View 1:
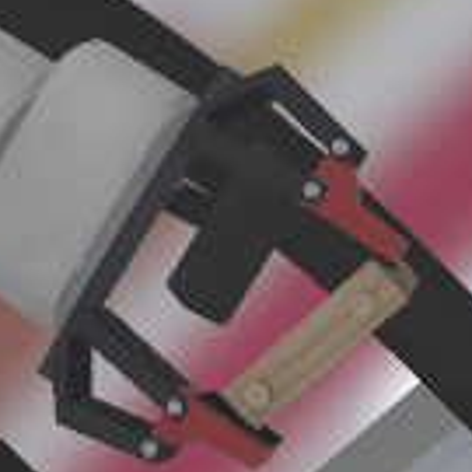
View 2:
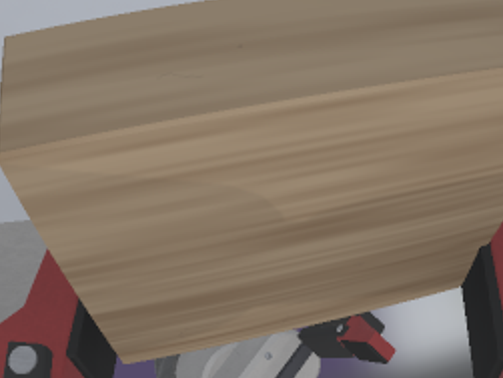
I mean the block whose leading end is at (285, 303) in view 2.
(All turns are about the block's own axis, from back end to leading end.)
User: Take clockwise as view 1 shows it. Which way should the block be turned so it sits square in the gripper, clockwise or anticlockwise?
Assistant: anticlockwise

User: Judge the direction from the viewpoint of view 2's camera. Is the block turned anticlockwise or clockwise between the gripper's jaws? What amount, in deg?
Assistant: anticlockwise, 16.1°

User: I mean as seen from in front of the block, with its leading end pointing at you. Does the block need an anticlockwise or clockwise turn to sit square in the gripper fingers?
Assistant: anticlockwise
